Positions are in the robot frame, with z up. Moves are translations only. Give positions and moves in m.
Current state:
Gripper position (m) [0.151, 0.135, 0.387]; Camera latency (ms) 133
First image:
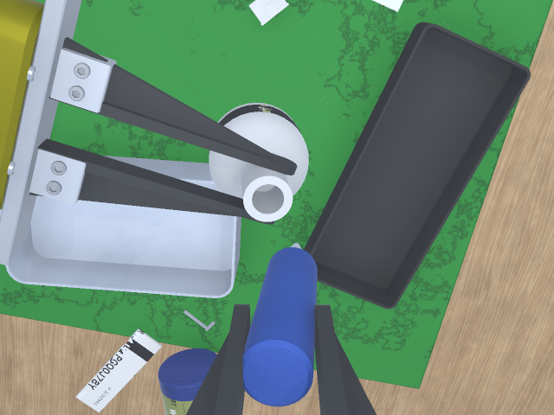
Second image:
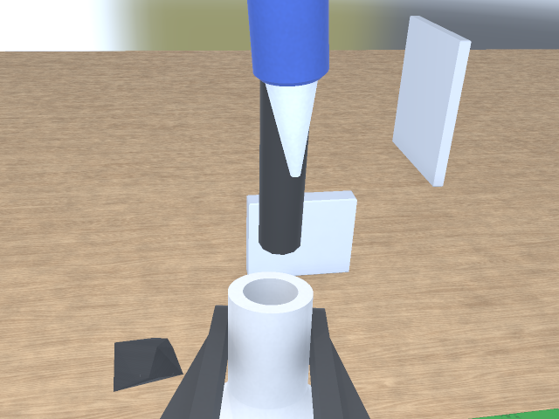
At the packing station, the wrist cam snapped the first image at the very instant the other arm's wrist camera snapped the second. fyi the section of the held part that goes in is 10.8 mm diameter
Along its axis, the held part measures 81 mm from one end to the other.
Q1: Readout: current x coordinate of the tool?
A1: 0.151
